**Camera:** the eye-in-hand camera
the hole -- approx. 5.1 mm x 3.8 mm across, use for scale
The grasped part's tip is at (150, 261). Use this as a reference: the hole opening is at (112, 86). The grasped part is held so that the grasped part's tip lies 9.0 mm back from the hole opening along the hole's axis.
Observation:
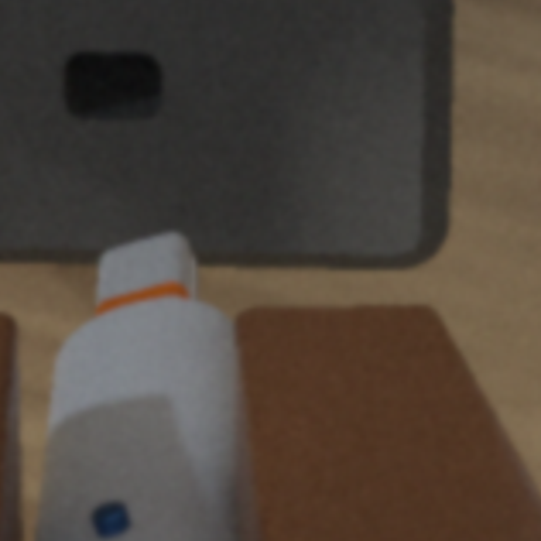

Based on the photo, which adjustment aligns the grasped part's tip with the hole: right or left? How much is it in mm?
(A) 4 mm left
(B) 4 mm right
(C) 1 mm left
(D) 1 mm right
A
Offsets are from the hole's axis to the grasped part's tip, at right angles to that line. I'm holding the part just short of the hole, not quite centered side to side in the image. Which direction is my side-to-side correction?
Leftward.
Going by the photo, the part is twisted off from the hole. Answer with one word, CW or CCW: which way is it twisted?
CCW
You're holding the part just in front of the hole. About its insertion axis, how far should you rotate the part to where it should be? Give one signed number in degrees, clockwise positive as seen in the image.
+16.8°
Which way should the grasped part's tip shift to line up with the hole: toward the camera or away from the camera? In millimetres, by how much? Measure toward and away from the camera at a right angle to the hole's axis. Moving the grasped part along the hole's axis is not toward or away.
toward, 5 mm
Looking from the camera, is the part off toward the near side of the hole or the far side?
Far side
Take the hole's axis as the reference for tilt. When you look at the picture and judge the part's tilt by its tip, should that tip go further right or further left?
The tip should go further right.
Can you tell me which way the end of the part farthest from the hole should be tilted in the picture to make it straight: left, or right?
Left
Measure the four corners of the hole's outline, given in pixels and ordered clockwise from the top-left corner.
(63, 51), (161, 52), (162, 120), (64, 119)
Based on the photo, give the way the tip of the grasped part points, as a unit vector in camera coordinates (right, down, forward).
[0.03, -0.27, 0.96]
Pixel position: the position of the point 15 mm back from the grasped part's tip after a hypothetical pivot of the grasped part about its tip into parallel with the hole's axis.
(126, 399)
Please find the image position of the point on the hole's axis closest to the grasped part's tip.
(97, 148)
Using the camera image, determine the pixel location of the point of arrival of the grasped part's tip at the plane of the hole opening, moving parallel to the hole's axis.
(162, 192)
